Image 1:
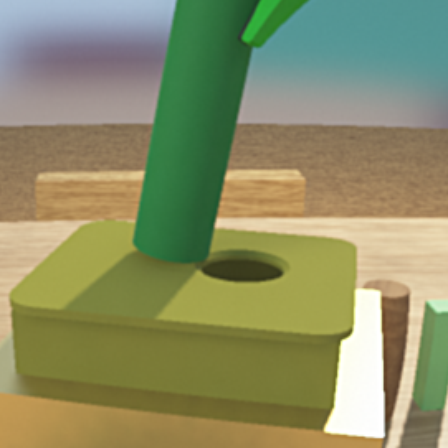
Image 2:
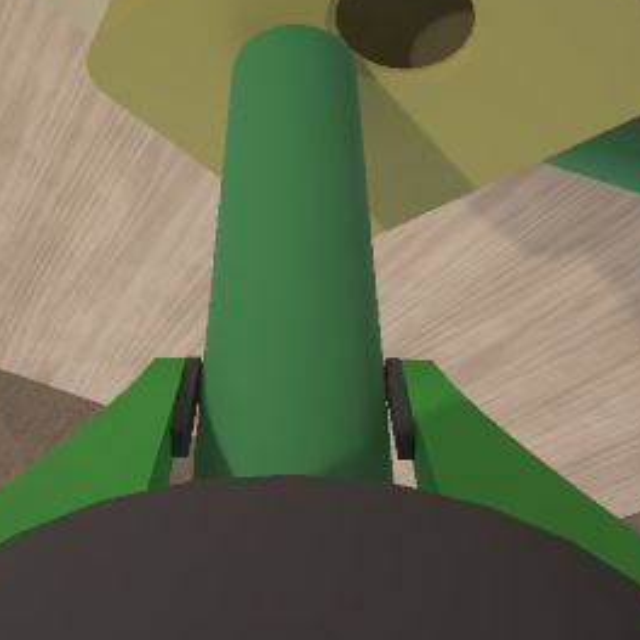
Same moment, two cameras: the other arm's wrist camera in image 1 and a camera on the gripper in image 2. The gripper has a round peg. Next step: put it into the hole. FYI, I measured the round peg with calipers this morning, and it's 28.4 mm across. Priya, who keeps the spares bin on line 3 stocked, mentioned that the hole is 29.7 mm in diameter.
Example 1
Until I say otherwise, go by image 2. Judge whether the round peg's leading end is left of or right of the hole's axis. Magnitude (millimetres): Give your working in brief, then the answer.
Tip at [294, 77], hole at [403, 26]
Gap along the axis ≈ 2.6 mm
Pushed straight in, it lands at [295, 70]
Its miss has a component of 101.7 px left
Scale that way ≈ 4.54 px/mm
Offset = 101.7 / 4.54 = 22.4 mm
So: Left, 22.4 mm

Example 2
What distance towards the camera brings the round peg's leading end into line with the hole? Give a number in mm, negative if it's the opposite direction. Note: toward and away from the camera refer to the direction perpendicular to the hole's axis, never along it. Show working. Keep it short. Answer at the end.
Image 2: tip at [294, 77], hole at [403, 26]
Image 1: tip at [170, 247], hole at [242, 265]
Let g be the gap along the axis, d the offset away from image 2's camera, and s the offset to the right in image 2
s ≈ -22.4 mm
In image 2 it looks 12.4 mm out along the axis: 0.63 g + 0.77 d + 0.08 s = 12.4
In image 1 it looks 5.5 mm out along the axis: 0.94 g - 0.2 d - 0.28 s = 5.5
Solving: g = 2.6 mm, d = 16.3 mm
So: 16.3

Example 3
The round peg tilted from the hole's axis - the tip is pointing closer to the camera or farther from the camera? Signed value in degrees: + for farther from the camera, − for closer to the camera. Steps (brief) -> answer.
If it were straight, the round peg would be seen about 43° from end-on
It's seen about 36° from end-on
Its back end leans 43 - 36 = 7° closer to the camera, so its tip points farther from the camera
So: 7

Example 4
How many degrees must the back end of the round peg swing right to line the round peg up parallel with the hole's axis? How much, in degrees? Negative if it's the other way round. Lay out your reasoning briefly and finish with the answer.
Tip at [294, 77]
50 mm back along its center line: [293, 239]
If it were straight, that would be at [261, 258]
The difference has a component of 31.1 px right
At about 5.41 px/mm, that's 31.1 / 5.41 = 5.7 mm
Its back end leans asin(5.7 / 50) = 7° that way, so its tip points left
So: -7
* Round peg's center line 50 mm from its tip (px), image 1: [196, 114]
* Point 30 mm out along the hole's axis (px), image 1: [245, 182]
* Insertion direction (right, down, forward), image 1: [-0.02, 0.93, 0.37]
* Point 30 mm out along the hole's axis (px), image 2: [397, 127]
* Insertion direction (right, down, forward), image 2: [0.14, -0.74, 0.66]
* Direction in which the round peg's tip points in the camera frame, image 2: [0.02, -0.66, 0.75]
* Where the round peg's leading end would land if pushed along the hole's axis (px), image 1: [170, 253]

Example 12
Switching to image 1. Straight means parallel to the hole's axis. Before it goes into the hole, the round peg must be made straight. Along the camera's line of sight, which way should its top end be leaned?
Away from the camera
